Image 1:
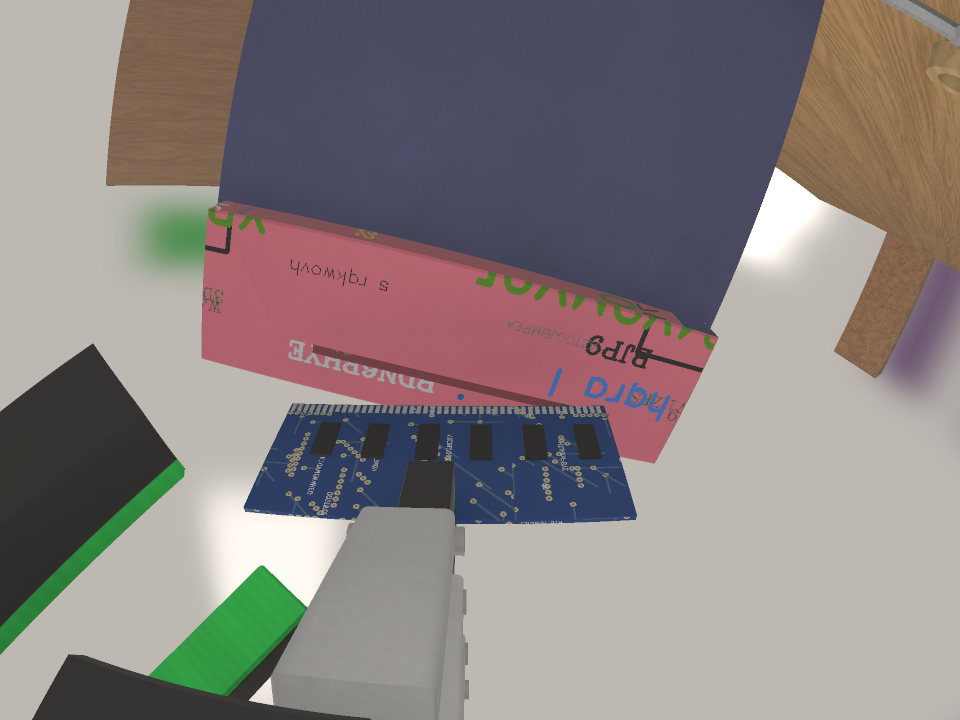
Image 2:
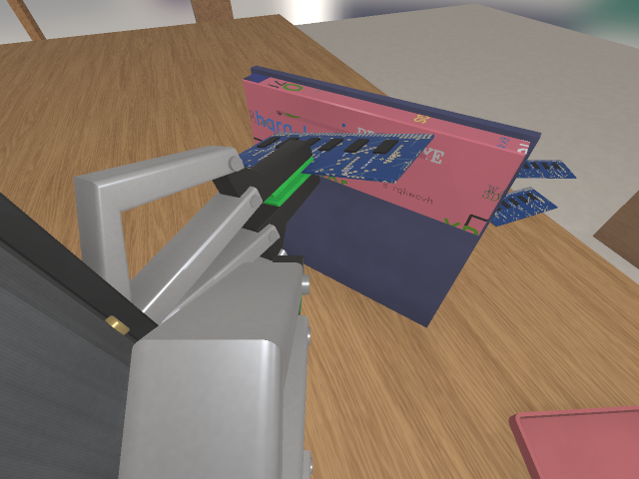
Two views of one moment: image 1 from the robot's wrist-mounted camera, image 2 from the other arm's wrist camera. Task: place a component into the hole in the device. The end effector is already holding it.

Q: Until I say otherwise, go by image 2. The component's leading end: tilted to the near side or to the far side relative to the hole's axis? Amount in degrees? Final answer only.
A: Far side, 2°
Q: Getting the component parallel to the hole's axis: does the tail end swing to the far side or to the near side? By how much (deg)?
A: Far side, 2°
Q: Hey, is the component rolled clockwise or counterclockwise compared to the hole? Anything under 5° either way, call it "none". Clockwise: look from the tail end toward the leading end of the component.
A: Counterclockwise
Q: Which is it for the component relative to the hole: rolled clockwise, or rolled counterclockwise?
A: Counterclockwise
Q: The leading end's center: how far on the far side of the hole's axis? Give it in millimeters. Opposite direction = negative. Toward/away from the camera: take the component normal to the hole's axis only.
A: -6
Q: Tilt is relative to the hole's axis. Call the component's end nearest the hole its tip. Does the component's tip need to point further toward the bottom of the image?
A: No
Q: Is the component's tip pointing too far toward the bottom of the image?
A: Yes
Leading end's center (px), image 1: [444, 407]
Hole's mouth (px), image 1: [464, 385]
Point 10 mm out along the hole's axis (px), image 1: [463, 402]
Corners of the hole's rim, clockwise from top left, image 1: [316, 345], [605, 413], [602, 420], [315, 353]
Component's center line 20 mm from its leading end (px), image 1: [440, 453]
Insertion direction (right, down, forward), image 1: [0.00, -0.46, 0.89]
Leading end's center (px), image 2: [343, 134]
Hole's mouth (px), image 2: [343, 132]
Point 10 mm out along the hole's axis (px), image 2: [334, 140]
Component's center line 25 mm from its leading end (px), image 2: [316, 153]
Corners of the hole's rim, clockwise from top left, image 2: [277, 110], [424, 154], [423, 159], [278, 114]
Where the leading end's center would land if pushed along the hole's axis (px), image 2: [350, 127]
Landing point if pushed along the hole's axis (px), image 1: [446, 392]
